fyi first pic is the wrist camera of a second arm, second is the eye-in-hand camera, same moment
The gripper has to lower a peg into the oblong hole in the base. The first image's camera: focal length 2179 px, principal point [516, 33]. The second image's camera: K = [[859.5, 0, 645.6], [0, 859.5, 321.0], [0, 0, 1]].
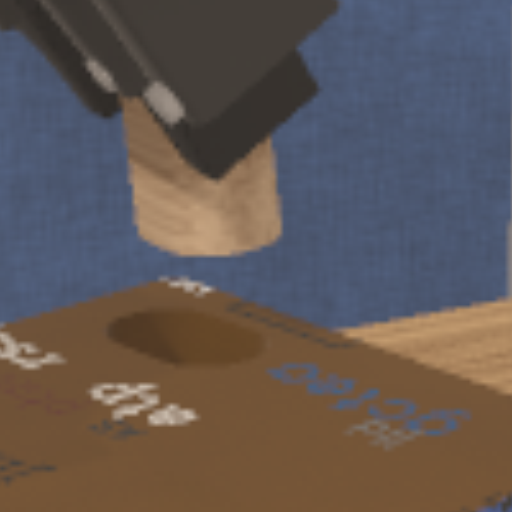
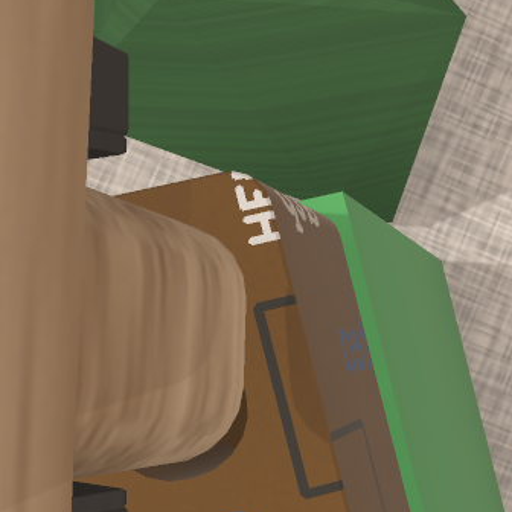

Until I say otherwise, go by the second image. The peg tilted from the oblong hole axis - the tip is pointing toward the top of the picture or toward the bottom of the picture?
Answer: down
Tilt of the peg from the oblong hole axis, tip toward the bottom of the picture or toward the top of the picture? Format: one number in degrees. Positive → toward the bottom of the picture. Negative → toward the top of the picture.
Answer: 4
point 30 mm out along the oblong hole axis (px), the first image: [183, 95]
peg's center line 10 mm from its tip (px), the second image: [99, 336]
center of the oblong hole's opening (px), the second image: [165, 374]
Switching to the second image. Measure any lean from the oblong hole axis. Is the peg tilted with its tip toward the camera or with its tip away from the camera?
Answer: It's tilted 5° with its tip toward the camera.
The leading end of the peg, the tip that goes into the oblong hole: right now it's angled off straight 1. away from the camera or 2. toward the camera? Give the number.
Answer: 2
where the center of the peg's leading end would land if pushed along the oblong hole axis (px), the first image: [210, 321]
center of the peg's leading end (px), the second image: [166, 342]
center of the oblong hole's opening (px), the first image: [186, 337]
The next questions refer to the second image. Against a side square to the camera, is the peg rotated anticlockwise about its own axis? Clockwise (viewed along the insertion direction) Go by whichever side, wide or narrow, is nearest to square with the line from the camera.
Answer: yes
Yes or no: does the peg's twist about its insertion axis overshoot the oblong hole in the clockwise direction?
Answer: Yes
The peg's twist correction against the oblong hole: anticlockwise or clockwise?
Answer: The twist correction is anticlockwise.
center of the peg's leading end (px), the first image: [209, 231]
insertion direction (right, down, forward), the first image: [-0.02, 0.98, 0.21]
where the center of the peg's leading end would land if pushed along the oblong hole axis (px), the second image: [215, 341]
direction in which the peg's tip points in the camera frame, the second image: [-0.03, 0.08, 1.00]
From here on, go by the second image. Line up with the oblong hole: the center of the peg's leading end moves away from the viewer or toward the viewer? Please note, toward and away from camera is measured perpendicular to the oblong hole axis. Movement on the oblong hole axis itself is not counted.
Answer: away
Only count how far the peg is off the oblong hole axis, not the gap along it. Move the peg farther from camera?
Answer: Yes
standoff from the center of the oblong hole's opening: 11.5 mm
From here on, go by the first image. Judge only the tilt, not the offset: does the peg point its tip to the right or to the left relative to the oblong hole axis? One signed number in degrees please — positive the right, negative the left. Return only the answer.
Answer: 6
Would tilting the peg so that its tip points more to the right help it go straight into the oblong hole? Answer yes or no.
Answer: no
